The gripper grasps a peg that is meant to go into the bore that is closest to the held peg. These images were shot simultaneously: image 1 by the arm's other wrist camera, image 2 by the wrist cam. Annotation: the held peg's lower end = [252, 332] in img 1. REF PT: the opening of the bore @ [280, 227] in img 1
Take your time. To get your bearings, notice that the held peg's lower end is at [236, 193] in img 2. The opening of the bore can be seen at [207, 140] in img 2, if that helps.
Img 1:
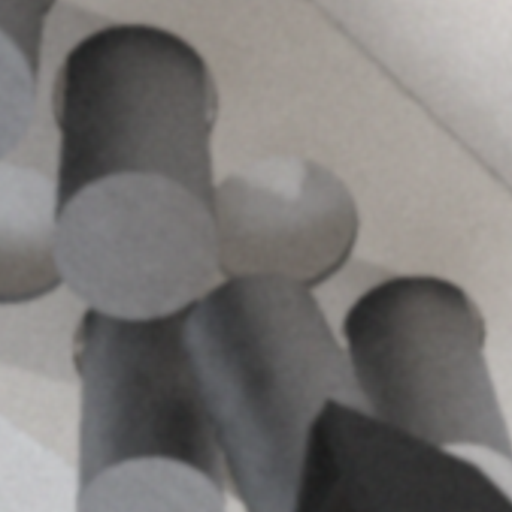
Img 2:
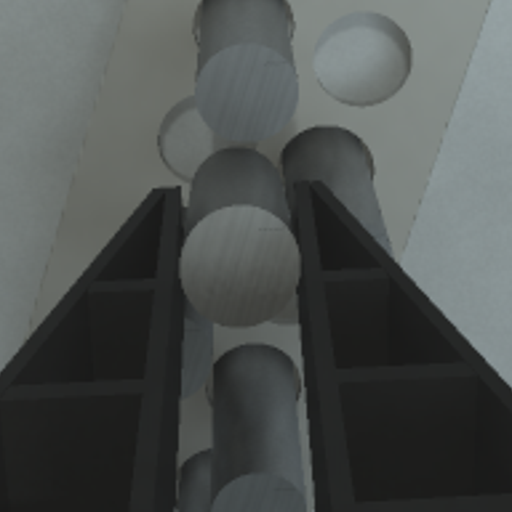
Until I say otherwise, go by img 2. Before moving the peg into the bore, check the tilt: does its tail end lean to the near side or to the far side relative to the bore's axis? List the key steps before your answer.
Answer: If it were straight, the peg would be seen about 25° from end-on
It's seen about 12° from end-on
Its tail end leans 25 - 12 = 13° to the near side, so its tip points to the far side
So: near side

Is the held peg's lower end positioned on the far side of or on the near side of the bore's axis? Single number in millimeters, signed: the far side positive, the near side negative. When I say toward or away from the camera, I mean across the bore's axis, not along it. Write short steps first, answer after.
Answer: Img 2: tip at [236, 193], bore at [207, 140]
Img 1: tip at [252, 332], bore at [280, 227]
Let g be the gap along the axis, d the offset away from img 2's camera, and s the offset to the right in img 2
s ≈ 4.6 mm
In img 2 it looks 7.7 mm out along the axis: 0.38 g + 0.92 d - 0.03 s = 7.7
In img 1 it looks 9.5 mm out along the axis: 0.46 g - 0.53 d + 0.71 s = 9.5
Solving: g = 15.8 mm, d = 2.0 mm
So: 2.0

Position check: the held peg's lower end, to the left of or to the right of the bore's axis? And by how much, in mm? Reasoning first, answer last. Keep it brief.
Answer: Tip at [236, 193], bore at [207, 140]
Gap along the axis ≈ 15.8 mm
Pushed straight in, it lands at [235, 151]
Its miss has a component of 28.3 px right
Scale that way ≈ 6.2 px/mm
Offset = 28.3 / 6.2 = 4.6 mm
So: 4.6 mm right

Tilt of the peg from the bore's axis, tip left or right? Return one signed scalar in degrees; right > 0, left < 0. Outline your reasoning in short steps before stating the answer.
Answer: Tip at [236, 193]
30 mm back along its center line: [239, 245]
If it were straight, that would be at [238, 300]
The difference has a component of 0.2 px left
At about 8.18 px/mm, that's 0.2 / 8.18 = 0.0 mm
Its tail end leans asin(0.0 / 30) = 0° that way
So: 0
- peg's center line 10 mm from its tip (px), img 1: [280, 394]
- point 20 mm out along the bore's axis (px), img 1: [295, 324]
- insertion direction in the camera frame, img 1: [-0.10, -0.55, 0.83]
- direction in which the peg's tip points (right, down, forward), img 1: [-0.30, -0.62, 0.72]
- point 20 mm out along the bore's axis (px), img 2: [205, 194]
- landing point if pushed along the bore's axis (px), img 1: [243, 255]
